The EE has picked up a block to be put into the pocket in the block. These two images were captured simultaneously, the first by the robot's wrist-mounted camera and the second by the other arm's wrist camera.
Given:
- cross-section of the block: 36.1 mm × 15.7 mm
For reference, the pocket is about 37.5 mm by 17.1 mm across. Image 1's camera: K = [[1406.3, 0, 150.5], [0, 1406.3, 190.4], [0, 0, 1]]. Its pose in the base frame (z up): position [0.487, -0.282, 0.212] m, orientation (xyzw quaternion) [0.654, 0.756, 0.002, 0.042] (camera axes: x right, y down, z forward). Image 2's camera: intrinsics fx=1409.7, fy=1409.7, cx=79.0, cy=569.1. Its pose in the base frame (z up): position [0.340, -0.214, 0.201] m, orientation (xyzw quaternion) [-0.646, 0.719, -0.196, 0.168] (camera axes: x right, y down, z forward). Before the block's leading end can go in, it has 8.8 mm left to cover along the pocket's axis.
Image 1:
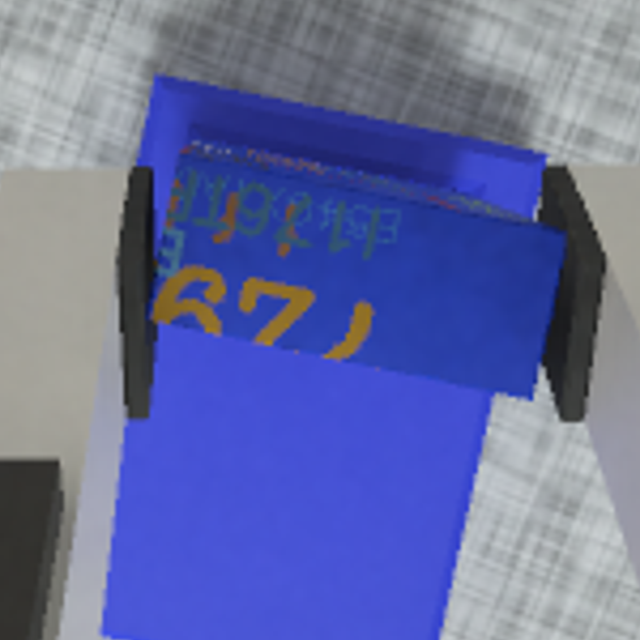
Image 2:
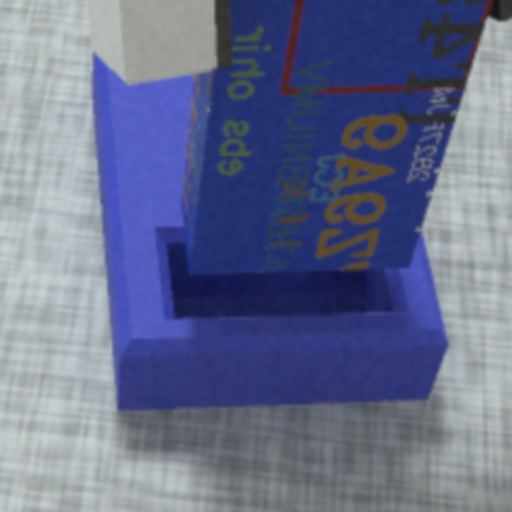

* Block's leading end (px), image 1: x=319, y=224
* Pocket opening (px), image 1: x=321, y=226
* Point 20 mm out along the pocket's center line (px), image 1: x=331, y=240
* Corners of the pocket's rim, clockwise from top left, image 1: x=200, y=139, x=469, y=193, x=442, y=315, x=176, y=259
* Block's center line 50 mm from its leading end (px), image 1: x=349, y=267
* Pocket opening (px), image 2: x=279, y=269
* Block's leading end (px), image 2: x=293, y=236
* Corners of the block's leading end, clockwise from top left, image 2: x=181, y=205, x=393, y=198, x=409, y=269, x=189, y=276
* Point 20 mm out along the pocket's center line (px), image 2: x=296, y=183
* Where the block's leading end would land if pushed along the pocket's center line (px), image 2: x=286, y=272
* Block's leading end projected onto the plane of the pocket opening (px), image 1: x=315, y=219
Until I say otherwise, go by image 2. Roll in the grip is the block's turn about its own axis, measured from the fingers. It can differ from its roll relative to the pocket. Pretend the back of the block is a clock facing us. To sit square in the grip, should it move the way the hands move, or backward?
It should move backward, 12°.
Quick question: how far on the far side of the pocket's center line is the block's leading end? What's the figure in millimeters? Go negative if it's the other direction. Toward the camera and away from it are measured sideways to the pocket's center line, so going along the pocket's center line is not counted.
-0.5
